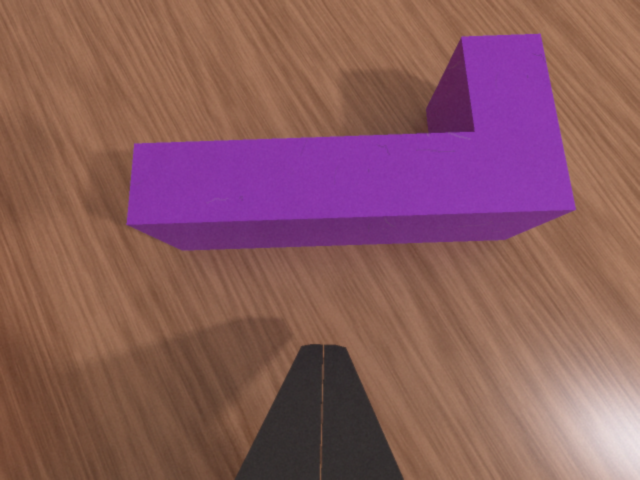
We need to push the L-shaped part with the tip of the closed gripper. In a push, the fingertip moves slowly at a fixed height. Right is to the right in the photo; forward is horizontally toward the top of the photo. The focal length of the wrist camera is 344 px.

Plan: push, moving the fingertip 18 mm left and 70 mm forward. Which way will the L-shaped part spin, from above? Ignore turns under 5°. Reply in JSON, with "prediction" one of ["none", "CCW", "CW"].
{"prediction": "CW"}

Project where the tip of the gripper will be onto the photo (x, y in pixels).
(258, 92)

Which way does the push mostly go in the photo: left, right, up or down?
up

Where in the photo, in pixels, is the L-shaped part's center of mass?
(374, 180)

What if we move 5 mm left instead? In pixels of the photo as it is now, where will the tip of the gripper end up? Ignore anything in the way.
(303, 350)
